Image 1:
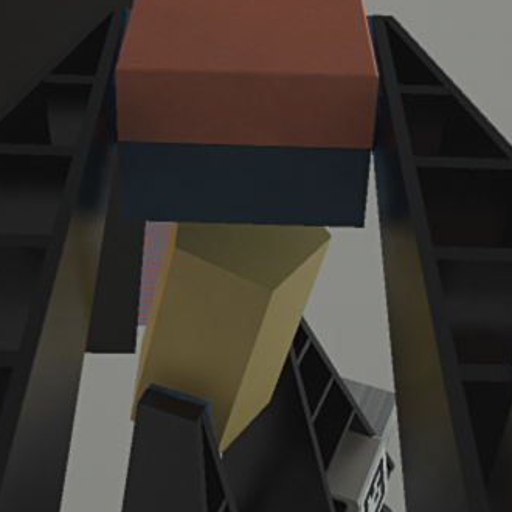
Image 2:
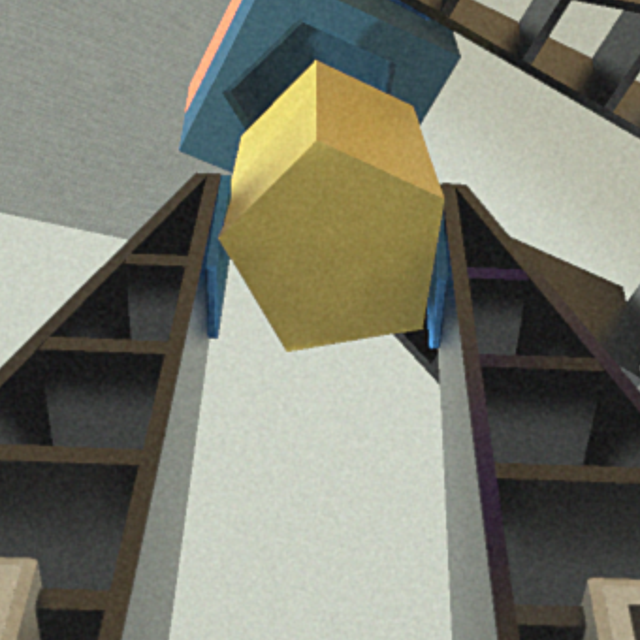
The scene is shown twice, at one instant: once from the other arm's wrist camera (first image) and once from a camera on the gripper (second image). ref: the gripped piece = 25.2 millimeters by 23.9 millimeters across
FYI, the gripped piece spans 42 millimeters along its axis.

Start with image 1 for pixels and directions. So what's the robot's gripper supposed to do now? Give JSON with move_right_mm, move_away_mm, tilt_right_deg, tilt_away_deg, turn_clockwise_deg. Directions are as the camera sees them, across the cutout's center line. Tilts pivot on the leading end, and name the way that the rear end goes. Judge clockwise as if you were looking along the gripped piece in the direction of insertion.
{"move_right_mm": -0.9, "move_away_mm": 2.5, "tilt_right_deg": 11, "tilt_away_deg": -7, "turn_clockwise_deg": 0}
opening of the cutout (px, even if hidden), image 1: [244, 155]
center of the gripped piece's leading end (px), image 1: [248, 220]
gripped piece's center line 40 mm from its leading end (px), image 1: [198, 380]
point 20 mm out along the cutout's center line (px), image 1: [241, 258]
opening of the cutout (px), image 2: [318, 104]
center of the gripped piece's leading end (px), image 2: [332, 148]
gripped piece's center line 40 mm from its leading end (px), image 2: [337, 245]
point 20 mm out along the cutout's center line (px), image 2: [321, 170]
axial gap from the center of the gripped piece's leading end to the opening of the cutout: 10.3 mm
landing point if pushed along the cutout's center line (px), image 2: [330, 115]
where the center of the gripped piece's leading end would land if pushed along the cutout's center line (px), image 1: [250, 165]

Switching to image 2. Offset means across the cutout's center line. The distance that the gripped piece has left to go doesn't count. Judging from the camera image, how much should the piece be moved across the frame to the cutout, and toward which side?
1.7 mm toward the left

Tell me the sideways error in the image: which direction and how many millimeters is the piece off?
Right, 1.7 mm

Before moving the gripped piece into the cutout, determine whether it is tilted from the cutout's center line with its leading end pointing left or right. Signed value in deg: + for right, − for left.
0
